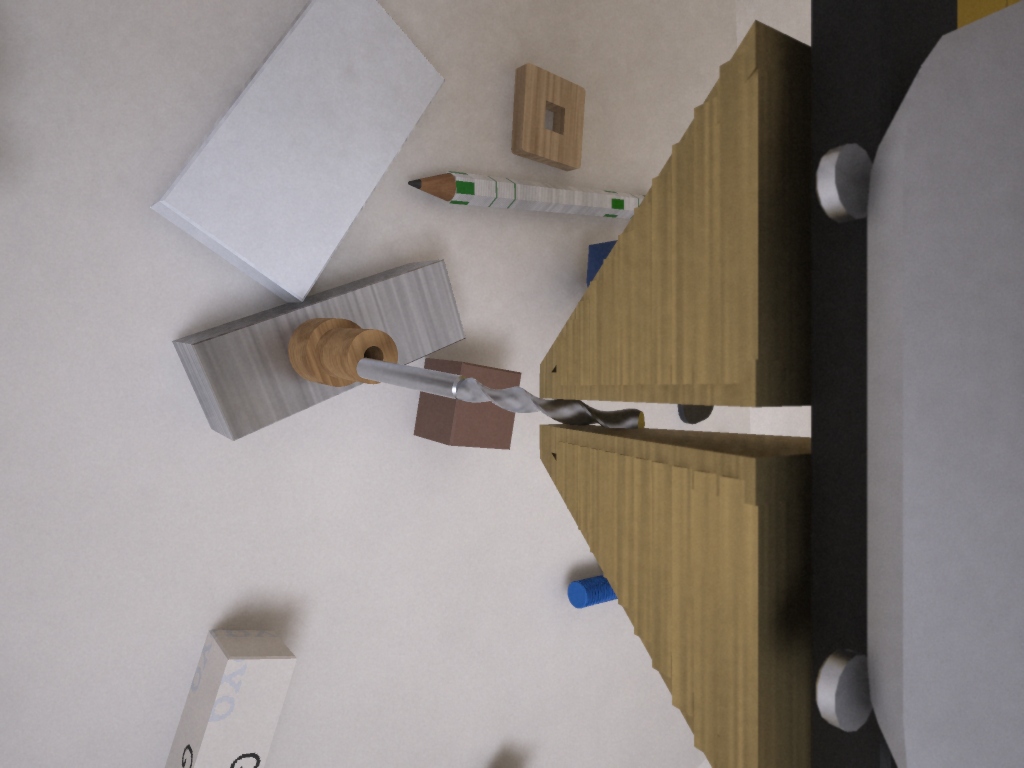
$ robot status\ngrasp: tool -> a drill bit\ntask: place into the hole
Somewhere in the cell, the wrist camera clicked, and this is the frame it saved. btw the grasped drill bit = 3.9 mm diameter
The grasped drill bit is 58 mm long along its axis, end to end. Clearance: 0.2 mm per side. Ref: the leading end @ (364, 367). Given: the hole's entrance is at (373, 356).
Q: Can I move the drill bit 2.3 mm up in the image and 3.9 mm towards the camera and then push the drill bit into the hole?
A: No. That move goes the wrong way. Tilt the drill bit's rear end 2.1° up in the image and 9.9° towards the camera, pivoting on its leading end. Move the drill bit 2.3 mm up in the image and 3.9 mm away from the camera. Then guide it straight in.

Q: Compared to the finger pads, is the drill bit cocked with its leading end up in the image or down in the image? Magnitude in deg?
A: Up, 8.5°

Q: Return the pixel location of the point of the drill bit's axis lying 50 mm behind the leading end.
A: (586, 413)

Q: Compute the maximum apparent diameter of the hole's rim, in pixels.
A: 22 px

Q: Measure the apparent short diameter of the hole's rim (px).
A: 20 px

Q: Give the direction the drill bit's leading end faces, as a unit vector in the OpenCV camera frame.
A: [-0.76, -0.15, 0.63]

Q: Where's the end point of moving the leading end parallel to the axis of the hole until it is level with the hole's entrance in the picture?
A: (353, 366)
